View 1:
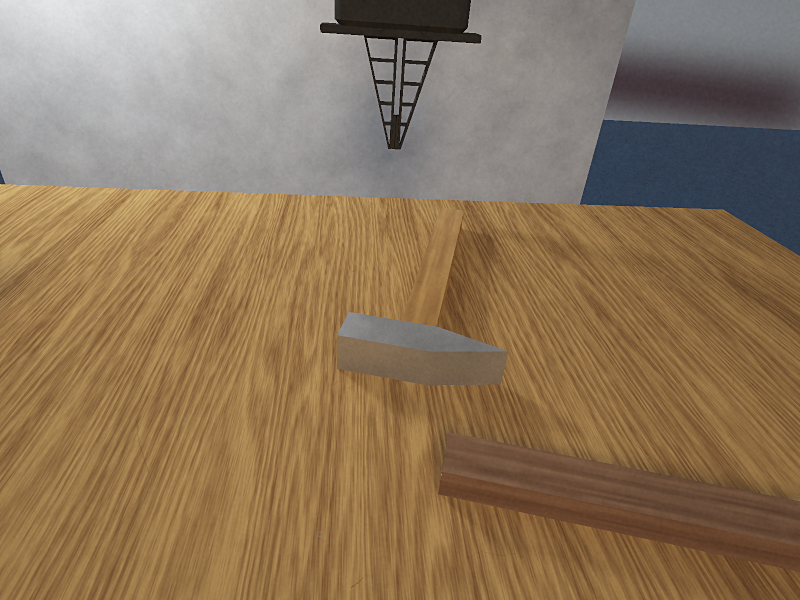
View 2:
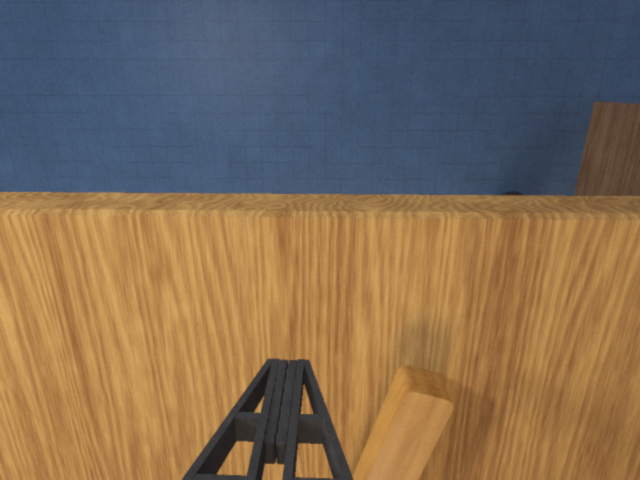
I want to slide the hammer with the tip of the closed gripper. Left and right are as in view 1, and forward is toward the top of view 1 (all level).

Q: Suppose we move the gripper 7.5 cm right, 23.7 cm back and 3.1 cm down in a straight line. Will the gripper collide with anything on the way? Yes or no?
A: No
